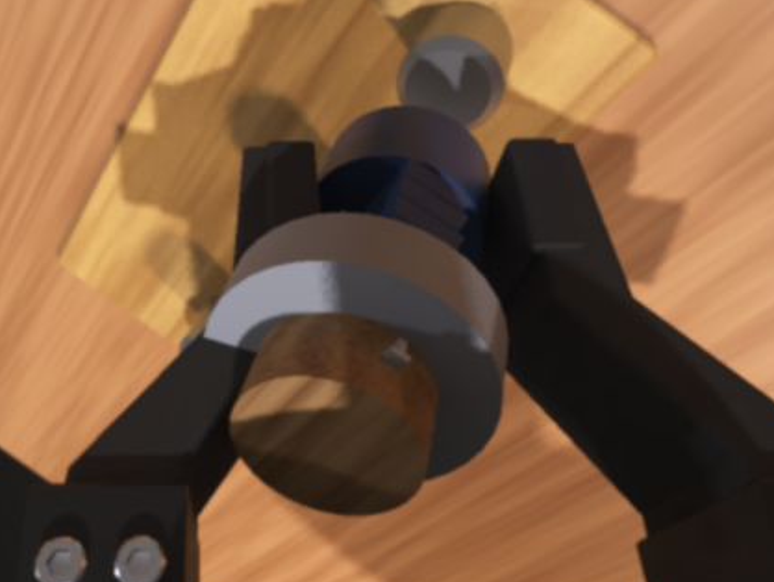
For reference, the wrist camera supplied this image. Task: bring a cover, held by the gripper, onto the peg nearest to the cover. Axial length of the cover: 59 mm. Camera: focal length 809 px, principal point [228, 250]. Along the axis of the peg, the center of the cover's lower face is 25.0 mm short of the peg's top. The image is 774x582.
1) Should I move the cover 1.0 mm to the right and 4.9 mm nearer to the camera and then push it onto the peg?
Not yet. Swing the cover's back end 2.6 degrees to the left, pivoting on its leading end. Then make that move, and guide it straight on.
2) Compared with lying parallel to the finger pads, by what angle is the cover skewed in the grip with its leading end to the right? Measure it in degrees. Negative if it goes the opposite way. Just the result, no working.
18.4
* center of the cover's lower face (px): [406, 178]
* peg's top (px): [447, 90]
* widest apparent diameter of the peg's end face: 87 px
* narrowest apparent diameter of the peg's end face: 79 px
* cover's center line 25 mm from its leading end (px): [379, 268]
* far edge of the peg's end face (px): [432, 126]
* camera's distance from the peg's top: 15.6 cm
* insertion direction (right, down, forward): [0.36, -0.56, 0.75]
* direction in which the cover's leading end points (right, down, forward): [0.32, -0.57, 0.76]
